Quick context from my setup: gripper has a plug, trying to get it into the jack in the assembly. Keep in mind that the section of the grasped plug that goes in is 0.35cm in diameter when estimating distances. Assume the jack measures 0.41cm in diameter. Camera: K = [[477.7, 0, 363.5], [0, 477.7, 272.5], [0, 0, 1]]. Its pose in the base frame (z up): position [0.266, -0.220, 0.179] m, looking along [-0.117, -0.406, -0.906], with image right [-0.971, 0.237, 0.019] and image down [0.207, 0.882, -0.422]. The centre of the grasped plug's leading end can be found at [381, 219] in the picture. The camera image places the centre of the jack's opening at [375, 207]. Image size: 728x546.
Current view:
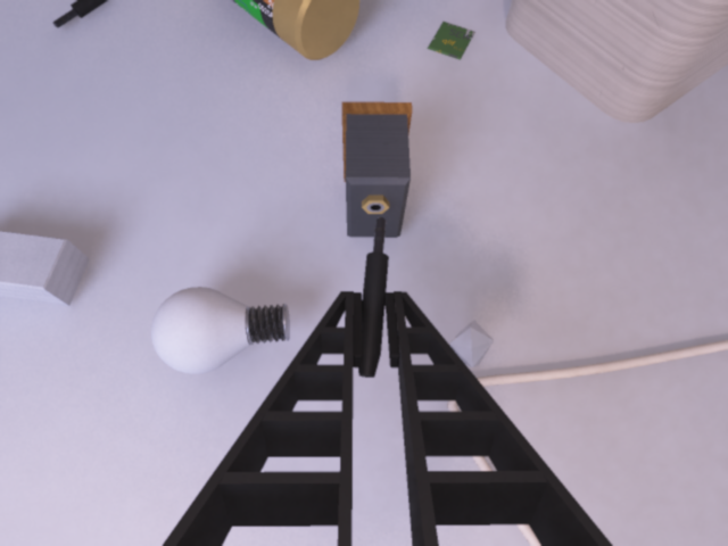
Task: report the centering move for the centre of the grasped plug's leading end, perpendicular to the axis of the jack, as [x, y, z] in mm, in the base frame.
[1.2, -0.3, -10.4]
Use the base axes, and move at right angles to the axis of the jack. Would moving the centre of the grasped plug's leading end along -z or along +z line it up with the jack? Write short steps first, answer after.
Move right ≈ -1.9 mm, along [-0.97, 0.23, 0.06]
Move to the far side ≈ 10.3 mm, along [-0.06, 0.01, -1.00]
z: -1.9 × 0.06 + 10.3 × -1.0 = -10.4 mm
Final answer: -z
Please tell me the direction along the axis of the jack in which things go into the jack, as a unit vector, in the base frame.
[-0.23, -0.97, 0.00]
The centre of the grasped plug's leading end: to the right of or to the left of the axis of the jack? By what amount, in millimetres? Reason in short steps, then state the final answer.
Tip at [381, 219], jack at [375, 207]
Gap along the axis ≈ 11.3 mm
Pushed straight in, it lands at [380, 191]
Its miss has a component of 5.2 px right
Scale that way ≈ 2.79 px/mm
Offset = 5.2 / 2.79 = 1.9 mm
Final answer: Right, 1.9 mm
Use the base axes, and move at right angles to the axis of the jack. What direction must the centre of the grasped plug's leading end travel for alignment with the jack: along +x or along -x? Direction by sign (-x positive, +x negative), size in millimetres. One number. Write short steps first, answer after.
Move right ≈ -1.9 mm, along [-0.97, 0.23, 0.06]
Move to the far side ≈ 10.3 mm, along [-0.06, 0.01, -1.00]
x: -1.9 × -0.97 + 10.3 × -0.06 = 1.2 mm
Final answer: -1.2
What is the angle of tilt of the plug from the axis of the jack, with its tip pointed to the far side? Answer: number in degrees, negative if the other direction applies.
-2
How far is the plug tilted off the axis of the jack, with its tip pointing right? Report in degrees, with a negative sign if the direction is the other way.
6
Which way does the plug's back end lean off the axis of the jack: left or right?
Left
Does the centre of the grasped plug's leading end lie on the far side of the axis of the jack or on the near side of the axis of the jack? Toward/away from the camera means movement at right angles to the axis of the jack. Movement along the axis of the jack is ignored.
Near side
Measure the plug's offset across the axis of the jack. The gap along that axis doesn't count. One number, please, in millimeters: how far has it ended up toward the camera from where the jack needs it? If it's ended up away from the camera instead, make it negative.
+10.3 mm
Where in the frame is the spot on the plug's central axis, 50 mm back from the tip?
[367, 366]
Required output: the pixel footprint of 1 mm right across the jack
2.7
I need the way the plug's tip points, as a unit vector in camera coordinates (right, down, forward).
[0.09, -0.92, 0.38]
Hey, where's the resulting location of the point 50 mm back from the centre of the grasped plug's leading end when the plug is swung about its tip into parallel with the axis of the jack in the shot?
[384, 365]
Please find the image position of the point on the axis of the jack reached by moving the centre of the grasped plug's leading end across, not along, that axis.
[376, 234]
